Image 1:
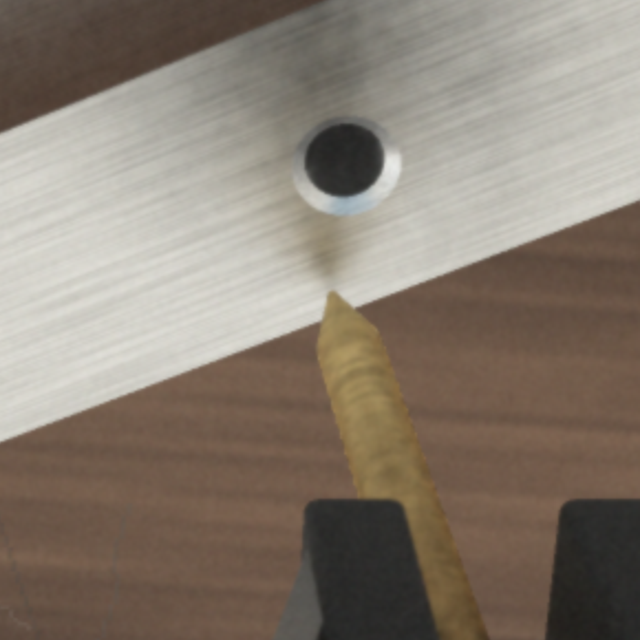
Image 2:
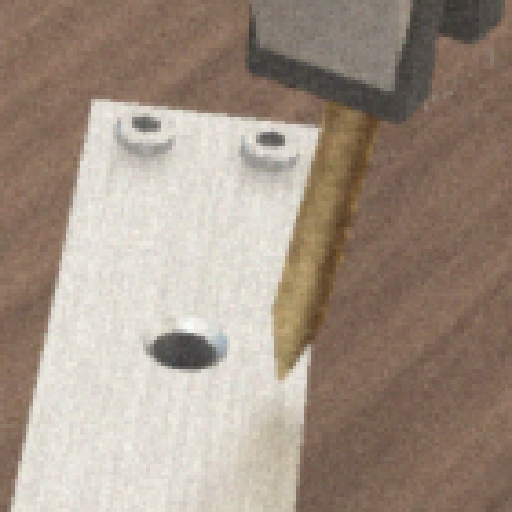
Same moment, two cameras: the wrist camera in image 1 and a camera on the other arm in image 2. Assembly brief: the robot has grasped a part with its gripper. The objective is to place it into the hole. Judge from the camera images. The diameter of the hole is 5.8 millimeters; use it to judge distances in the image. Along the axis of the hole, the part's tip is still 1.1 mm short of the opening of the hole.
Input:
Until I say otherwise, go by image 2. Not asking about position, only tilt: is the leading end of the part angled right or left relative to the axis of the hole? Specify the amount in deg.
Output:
Left, 5°

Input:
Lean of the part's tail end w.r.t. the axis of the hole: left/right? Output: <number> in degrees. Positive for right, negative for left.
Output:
5

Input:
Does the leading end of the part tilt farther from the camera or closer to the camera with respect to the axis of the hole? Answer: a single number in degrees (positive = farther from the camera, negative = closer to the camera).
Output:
-2

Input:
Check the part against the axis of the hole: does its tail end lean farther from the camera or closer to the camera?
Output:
Farther

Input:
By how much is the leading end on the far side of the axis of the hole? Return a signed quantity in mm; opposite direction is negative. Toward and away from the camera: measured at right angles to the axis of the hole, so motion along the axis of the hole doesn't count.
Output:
-4.4

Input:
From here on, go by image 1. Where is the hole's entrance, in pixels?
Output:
(346, 166)

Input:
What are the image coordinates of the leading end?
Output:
(332, 294)

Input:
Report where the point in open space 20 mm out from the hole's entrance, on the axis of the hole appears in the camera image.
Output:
(385, 299)

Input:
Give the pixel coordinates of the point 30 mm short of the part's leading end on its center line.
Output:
(423, 574)

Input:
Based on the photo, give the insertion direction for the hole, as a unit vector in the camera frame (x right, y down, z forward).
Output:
[0.00, -0.40, 0.92]

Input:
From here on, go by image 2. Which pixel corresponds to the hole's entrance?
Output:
(184, 343)

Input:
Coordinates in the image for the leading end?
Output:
(280, 378)

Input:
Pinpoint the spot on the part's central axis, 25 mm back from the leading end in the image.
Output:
(346, 140)

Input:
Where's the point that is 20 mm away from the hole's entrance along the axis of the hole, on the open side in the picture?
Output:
(208, 157)

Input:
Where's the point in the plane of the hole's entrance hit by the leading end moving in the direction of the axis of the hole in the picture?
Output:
(279, 388)

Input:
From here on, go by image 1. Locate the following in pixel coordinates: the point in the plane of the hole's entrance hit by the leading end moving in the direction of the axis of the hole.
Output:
(330, 287)
